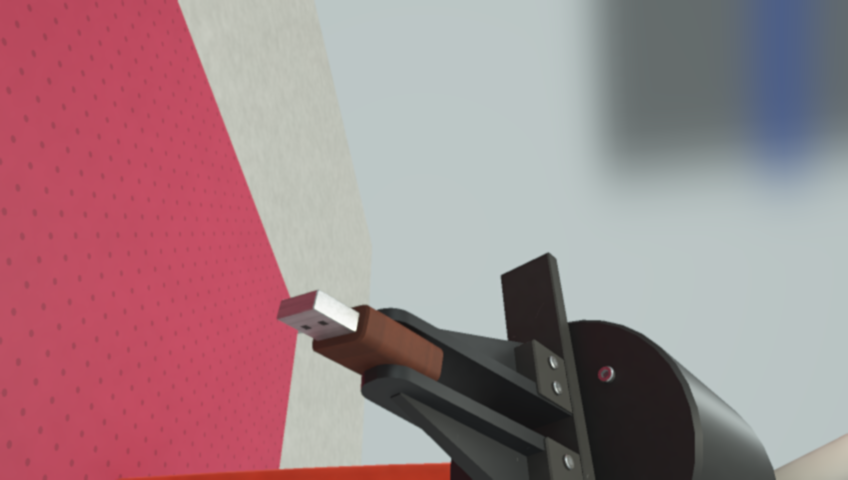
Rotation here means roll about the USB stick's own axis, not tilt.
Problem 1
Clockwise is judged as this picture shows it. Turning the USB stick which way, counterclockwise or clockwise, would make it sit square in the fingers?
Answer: counterclockwise
